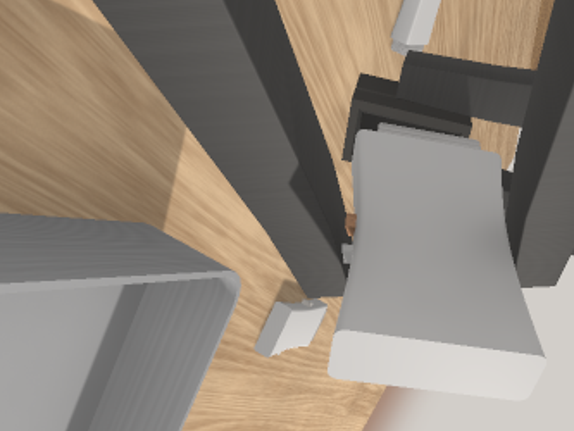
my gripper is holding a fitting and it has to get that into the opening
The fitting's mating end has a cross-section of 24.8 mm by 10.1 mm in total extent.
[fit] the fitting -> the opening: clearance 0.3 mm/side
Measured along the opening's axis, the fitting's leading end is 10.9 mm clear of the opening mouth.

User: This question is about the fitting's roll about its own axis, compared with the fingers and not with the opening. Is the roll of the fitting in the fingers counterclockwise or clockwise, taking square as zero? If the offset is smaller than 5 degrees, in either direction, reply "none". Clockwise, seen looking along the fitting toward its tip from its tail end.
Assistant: Clockwise
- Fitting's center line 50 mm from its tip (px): (432, 282)

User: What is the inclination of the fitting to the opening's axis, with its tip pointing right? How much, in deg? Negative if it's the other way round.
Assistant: -3

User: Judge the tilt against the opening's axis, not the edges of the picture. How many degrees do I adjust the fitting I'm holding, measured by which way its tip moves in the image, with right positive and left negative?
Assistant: 3°
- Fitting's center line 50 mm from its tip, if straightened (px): (421, 257)

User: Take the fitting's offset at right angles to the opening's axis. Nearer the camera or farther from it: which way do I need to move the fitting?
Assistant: Farther from it.
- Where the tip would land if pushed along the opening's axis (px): (425, 132)
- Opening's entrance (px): (405, 143)
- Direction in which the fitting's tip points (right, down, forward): [-0.01, -0.68, 0.73]

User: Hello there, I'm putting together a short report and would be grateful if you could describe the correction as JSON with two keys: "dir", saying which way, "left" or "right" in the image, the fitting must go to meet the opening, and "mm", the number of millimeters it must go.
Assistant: {"dir": "left", "mm": 5}

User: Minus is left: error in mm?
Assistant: 5 mm

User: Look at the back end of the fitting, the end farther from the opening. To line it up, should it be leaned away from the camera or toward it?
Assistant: Toward it

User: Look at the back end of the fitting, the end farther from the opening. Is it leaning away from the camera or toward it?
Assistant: Away
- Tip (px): (425, 148)
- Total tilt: 7 degrees
